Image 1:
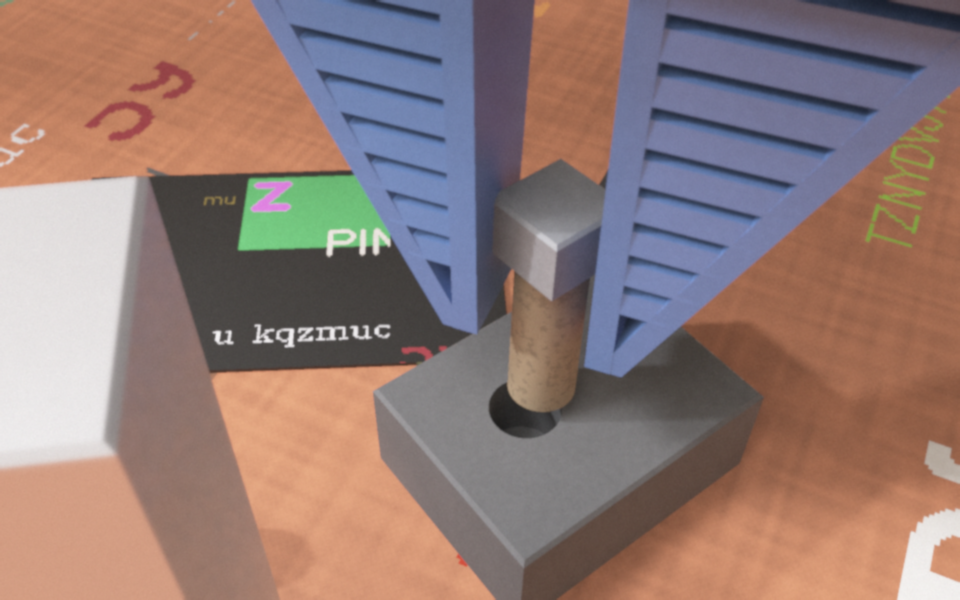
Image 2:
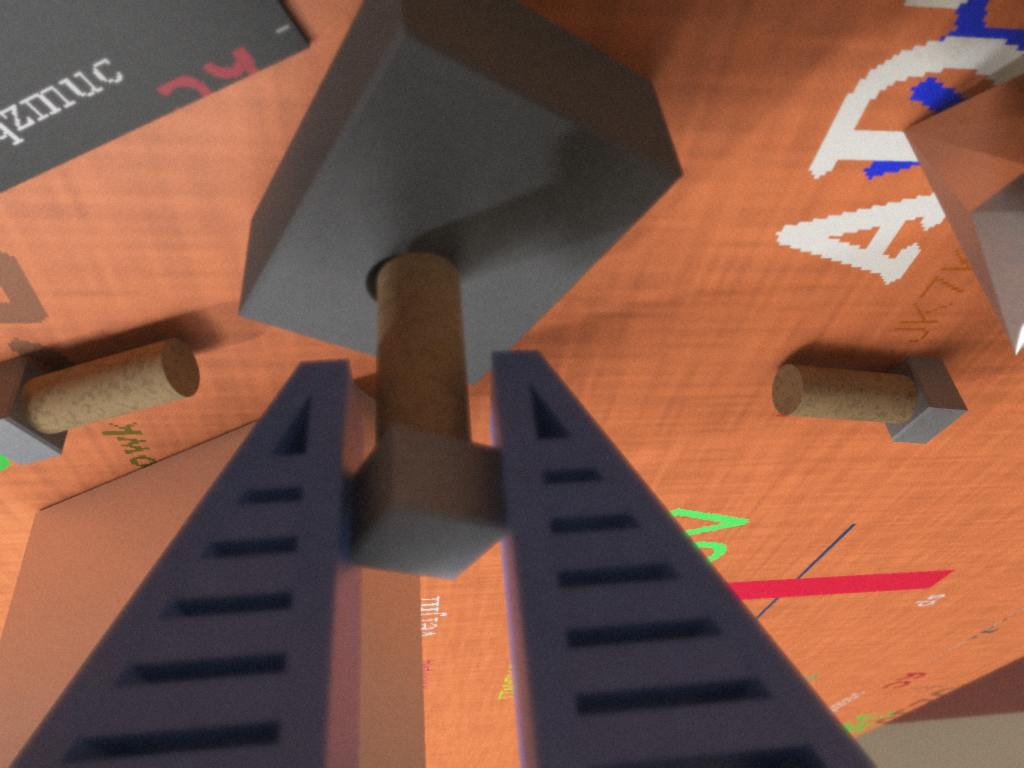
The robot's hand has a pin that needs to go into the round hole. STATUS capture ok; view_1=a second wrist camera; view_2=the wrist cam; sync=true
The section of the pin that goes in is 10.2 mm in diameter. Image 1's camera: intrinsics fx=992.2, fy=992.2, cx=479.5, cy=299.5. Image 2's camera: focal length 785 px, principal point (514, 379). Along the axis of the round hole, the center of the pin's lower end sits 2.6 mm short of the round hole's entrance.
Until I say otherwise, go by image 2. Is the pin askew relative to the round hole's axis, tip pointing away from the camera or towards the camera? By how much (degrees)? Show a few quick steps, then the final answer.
Tip at (419, 282)
30 mm back along its center line: (425, 492)
If it were straight, that would be at (427, 497)
The difference has a component of 5.0 px towards the camera
At about 4.57 px/mm, that's 5.0 / 4.57 = 1.1 mm
Its rear end leans asin(1.1 / 30) = 2° that way, so its tip points away from the camera
Answer: away, 2 deg
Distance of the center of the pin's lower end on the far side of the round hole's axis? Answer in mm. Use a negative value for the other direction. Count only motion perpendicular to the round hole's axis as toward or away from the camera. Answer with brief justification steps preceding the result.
Image 2: tip at (419, 282), round hole at (409, 283)
Image 1: tip at (541, 385), round hole at (525, 407)
Let g be the gap along the axis, d the offset away from image 2's camera, and s the offset to the right in image 2
s ≈ 1.3 mm
In image 2 it looks -0.2 mm out along the axis: 0.73 g + 0.68 d - 0.01 s = -0.2
In image 1 it looks 3.6 mm out along the axis: 0.59 g - 0.77 d - 0.26 s = 3.6
Solving: g = 2.6 mm, d = -3.1 mm
Answer: -3.1
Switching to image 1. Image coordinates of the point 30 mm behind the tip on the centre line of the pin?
(555, 236)
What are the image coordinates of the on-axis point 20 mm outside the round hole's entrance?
(531, 320)
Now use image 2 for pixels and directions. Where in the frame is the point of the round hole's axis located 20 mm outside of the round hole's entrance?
(412, 411)
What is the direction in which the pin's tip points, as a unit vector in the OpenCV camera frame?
[-0.10, -0.79, 0.61]
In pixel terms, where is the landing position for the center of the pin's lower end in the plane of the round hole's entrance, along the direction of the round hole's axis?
(418, 267)
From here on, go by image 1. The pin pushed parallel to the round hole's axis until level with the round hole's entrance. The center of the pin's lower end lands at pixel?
(540, 395)
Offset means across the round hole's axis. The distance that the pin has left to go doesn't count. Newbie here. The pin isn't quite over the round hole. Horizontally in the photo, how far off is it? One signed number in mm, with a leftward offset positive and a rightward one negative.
-2.1 mm
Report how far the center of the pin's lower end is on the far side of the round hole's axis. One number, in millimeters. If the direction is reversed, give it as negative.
2.5
